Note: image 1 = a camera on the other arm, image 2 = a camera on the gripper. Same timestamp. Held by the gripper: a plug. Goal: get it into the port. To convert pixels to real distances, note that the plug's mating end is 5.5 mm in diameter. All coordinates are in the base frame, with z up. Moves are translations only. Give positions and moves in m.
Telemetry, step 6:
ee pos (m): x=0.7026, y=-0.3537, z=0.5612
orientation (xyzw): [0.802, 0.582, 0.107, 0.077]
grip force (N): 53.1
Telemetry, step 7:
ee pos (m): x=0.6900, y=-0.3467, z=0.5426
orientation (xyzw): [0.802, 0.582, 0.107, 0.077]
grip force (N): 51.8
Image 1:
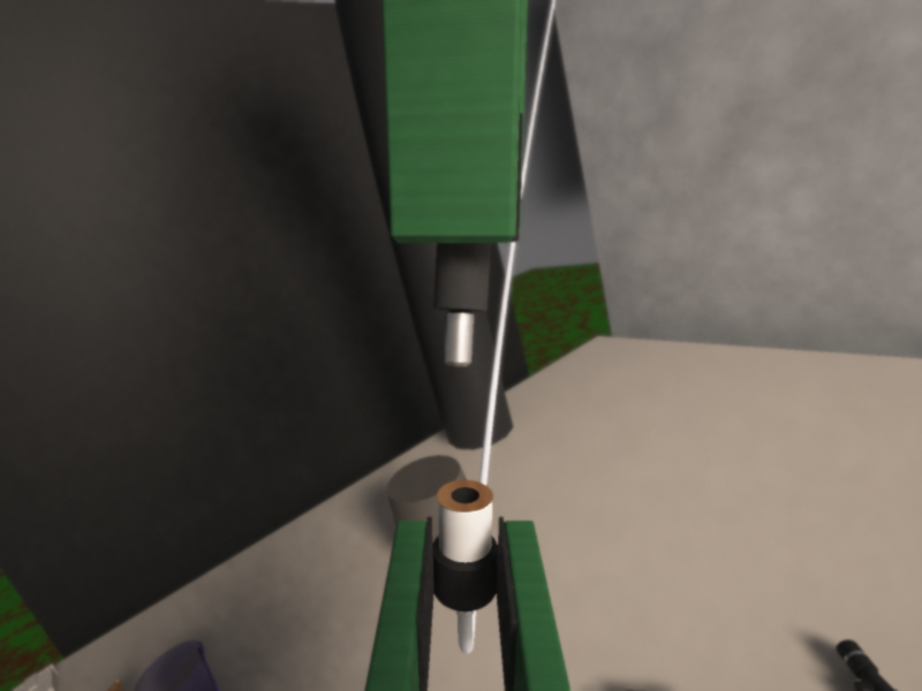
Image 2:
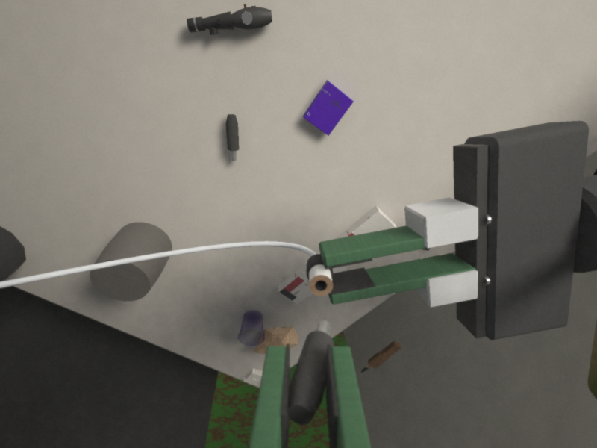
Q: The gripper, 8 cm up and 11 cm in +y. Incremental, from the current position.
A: x=0.0000, y=0.1100, z=0.0800
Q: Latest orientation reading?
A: [0.802, 0.582, 0.107, 0.077]
